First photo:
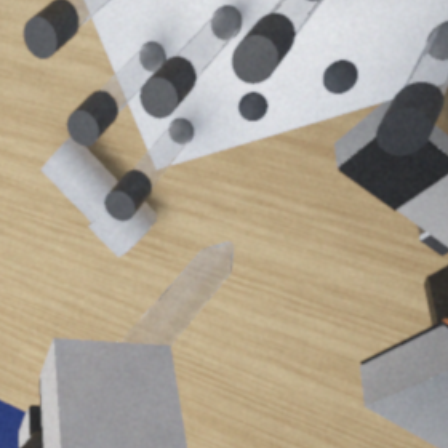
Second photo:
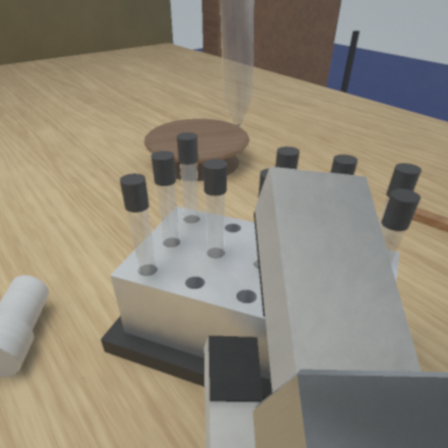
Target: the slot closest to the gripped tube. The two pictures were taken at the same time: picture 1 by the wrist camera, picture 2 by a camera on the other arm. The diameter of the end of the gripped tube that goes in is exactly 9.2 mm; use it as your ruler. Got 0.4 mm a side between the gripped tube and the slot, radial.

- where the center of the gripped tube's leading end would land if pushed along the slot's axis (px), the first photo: (323, 98)
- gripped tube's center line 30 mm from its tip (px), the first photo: (169, 316)
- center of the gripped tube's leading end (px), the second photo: (238, 125)
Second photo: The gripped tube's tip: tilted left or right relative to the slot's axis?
right
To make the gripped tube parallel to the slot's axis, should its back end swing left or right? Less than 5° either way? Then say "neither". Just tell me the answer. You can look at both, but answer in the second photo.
neither
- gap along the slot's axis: 77.6 mm
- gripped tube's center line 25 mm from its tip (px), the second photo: (237, 30)
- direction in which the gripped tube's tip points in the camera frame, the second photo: [0.05, 0.78, 0.63]
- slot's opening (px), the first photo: (340, 77)
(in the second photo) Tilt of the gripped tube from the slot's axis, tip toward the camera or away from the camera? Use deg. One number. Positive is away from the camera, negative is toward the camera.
-5
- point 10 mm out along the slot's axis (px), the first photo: (330, 93)
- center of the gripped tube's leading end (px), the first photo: (229, 245)
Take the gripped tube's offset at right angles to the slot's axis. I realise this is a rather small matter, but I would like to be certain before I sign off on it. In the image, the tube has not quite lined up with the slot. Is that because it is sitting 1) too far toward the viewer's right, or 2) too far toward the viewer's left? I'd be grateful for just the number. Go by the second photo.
2
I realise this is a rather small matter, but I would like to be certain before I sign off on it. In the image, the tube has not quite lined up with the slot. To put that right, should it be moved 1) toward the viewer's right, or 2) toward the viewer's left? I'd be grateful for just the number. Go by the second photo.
1
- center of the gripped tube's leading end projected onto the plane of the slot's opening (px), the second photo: (231, 299)
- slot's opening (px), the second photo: (246, 296)
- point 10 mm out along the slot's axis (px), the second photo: (247, 280)
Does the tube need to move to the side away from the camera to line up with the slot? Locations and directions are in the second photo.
Yes
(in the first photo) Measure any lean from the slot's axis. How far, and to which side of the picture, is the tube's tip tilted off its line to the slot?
5° to the right
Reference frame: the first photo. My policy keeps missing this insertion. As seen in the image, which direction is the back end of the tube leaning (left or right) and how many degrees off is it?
Left, 5 degrees
